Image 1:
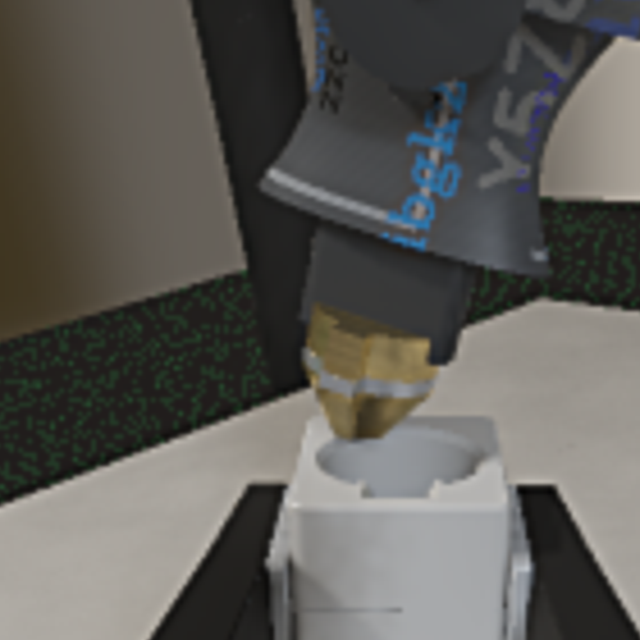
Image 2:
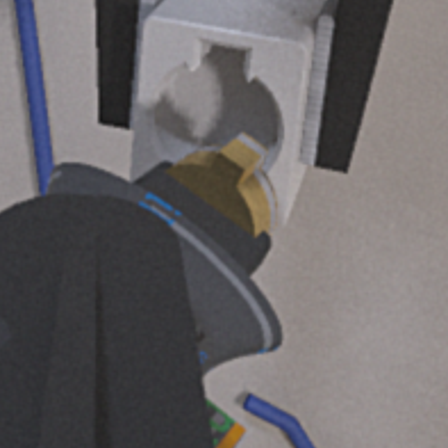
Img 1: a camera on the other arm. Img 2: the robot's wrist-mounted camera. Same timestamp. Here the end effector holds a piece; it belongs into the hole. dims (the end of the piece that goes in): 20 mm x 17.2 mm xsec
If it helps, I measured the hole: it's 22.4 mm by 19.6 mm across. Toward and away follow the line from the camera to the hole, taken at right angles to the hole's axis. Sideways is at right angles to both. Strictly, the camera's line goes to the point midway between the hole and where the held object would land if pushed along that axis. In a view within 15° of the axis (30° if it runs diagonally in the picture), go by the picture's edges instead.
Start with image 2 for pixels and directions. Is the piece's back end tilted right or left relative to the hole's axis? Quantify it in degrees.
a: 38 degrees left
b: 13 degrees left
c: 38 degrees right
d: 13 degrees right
b

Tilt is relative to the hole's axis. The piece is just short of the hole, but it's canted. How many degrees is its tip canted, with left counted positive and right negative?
-13°

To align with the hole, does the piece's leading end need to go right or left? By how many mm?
left, 8.2 mm

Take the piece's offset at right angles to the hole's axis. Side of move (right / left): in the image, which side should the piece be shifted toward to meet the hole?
Left

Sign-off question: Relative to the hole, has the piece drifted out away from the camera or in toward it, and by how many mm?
Out away from the camera, 5.5 mm

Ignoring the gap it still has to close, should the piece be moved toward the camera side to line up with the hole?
Yes

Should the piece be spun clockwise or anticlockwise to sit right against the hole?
anticlockwise

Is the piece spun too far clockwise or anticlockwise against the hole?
clockwise
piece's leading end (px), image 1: (357, 426)
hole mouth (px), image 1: (401, 456)
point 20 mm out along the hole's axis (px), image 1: (401, 297)
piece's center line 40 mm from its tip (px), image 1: (427, 111)
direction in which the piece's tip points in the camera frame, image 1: [-0.23, 0.86, 0.45]
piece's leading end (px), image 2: (244, 183)
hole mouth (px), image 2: (214, 125)
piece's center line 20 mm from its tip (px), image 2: (183, 235)
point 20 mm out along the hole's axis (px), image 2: (179, 183)
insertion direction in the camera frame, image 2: [0.24, -0.25, 0.94]
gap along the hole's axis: 1.1 mm
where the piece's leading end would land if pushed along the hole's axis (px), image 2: (246, 180)
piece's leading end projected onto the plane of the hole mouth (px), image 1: (357, 434)

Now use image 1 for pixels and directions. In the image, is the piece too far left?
Yes

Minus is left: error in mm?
-5.6 mm
